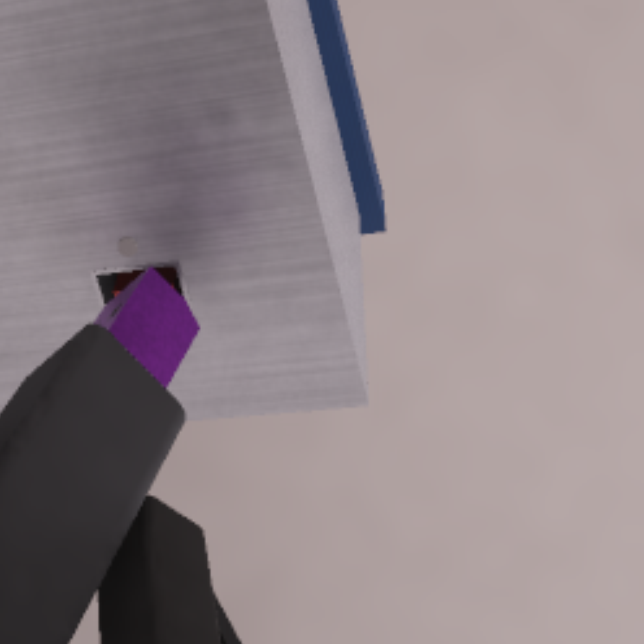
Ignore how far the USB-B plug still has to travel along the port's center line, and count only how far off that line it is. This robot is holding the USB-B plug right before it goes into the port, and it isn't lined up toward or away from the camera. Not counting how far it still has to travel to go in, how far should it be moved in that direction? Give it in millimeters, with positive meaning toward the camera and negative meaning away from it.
-3.1 mm
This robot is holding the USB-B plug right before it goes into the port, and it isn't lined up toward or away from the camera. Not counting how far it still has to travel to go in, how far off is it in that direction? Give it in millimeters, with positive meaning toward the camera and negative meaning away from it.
+3.1 mm
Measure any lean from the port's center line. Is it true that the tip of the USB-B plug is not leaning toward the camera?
No
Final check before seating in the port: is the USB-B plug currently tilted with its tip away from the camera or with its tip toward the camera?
It is tilted with its tip 5.1° toward the camera.
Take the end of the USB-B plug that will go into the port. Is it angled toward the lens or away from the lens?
Toward the lens
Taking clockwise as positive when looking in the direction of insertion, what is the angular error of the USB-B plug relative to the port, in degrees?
-36.7°
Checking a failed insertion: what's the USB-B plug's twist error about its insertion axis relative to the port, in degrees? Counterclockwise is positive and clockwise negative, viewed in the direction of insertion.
36.7°
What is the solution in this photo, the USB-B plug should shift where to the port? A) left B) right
A
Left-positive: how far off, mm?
-1.3 mm
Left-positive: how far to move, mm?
1.3 mm
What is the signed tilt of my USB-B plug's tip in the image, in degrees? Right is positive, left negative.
14.0°
